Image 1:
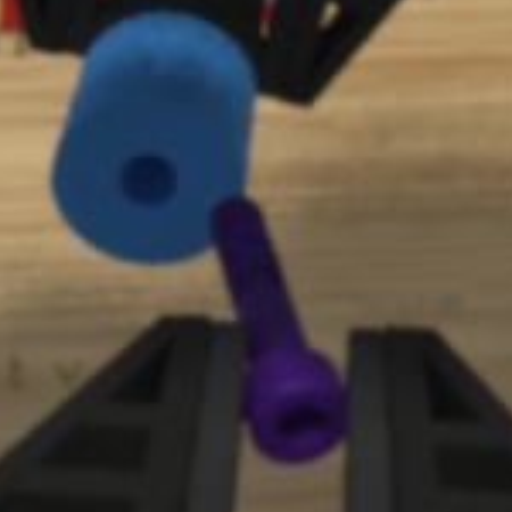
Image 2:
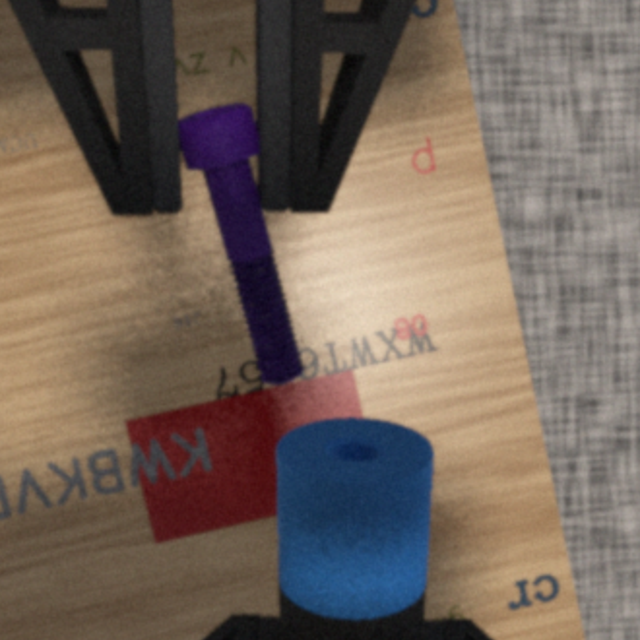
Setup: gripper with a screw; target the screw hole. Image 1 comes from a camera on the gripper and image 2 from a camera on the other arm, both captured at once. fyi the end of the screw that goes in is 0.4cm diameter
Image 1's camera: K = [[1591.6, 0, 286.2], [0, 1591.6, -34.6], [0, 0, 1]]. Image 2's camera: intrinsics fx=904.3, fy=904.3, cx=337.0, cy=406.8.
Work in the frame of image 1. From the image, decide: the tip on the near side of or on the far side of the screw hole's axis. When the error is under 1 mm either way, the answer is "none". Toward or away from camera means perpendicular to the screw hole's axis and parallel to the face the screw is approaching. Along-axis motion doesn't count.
near side

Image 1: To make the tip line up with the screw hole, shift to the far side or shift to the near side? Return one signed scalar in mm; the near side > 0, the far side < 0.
-4.7

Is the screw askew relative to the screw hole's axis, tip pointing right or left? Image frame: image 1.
left

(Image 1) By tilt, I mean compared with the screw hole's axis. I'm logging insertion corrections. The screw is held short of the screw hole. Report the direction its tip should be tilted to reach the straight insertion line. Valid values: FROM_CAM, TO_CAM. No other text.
TO_CAM
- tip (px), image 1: (235, 217)
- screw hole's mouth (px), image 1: (147, 184)
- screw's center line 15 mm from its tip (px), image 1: (276, 345)
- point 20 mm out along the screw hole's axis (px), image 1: (112, 351)
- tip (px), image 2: (283, 375)
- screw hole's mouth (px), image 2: (355, 448)
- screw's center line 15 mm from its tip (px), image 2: (238, 210)
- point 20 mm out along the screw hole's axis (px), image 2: (359, 243)
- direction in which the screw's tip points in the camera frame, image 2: [0.22, 0.87, 0.44]
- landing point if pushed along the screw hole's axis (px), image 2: (284, 469)
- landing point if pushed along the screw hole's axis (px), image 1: (243, 148)

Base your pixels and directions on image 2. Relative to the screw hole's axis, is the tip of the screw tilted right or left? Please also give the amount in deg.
13.3° right

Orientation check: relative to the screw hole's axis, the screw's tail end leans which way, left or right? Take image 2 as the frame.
left
